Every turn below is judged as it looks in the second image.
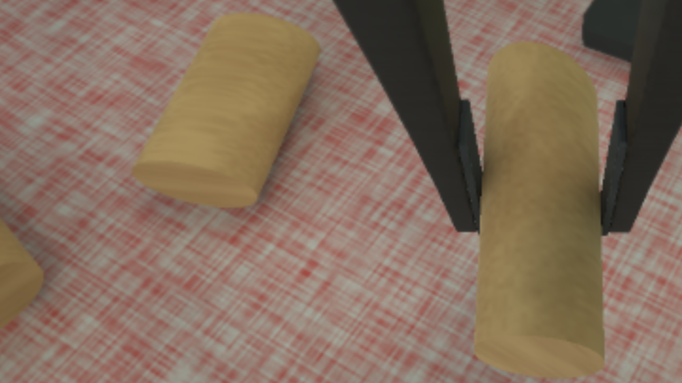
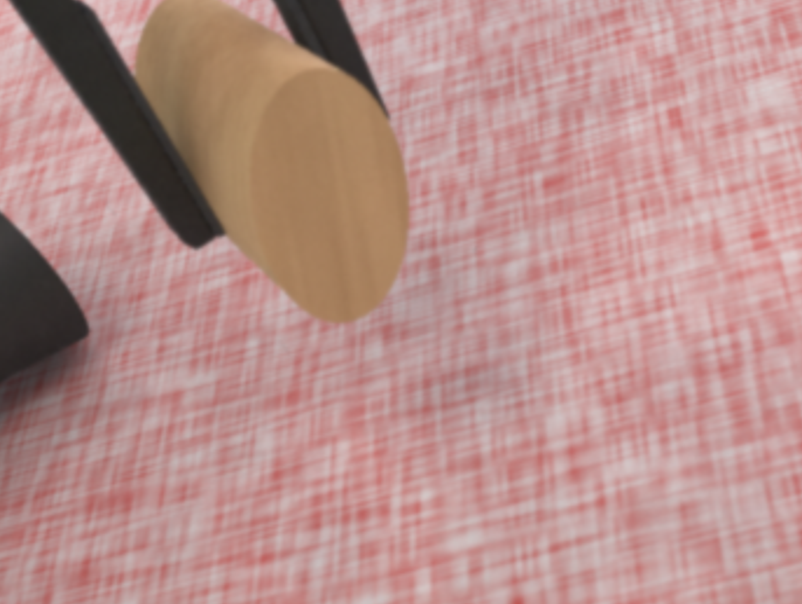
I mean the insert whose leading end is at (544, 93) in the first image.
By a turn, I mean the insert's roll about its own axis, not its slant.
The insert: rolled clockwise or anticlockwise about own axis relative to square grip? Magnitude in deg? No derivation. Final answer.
18.1 degrees clockwise
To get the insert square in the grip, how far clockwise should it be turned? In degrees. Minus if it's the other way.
-18.1
